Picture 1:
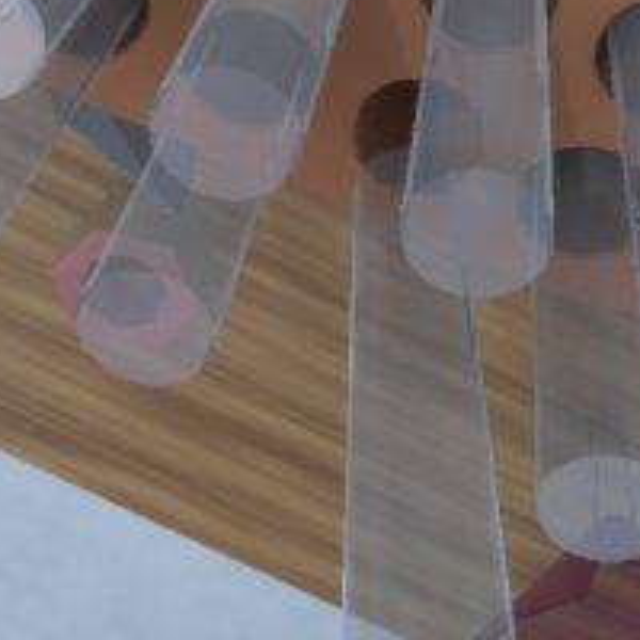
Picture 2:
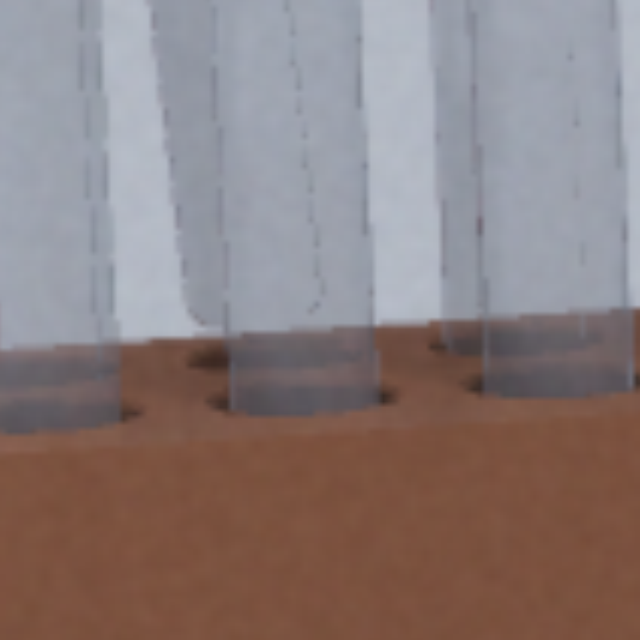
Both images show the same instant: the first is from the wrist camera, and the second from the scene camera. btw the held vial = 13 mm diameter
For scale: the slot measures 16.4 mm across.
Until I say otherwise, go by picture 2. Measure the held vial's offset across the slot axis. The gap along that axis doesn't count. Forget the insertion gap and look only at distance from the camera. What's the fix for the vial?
Move it toward the camera.
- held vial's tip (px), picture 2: [255, 311]
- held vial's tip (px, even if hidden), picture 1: [406, 189]
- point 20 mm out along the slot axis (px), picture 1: [403, 239]
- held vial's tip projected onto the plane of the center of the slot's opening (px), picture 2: [257, 346]
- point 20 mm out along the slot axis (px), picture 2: [263, 142]
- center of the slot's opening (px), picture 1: [418, 137]
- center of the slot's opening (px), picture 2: [273, 355]
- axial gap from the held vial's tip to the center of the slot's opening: 3 mm

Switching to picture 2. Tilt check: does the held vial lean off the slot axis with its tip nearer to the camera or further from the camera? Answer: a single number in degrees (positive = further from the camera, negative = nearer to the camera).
7

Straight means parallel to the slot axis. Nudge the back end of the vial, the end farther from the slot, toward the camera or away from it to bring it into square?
Away from it
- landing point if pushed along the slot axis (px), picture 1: [408, 173]

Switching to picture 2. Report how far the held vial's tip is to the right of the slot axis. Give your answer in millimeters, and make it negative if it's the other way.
-1

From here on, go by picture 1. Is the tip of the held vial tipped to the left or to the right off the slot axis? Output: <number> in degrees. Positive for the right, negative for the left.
-6

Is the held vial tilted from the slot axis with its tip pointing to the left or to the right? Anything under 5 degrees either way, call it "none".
left
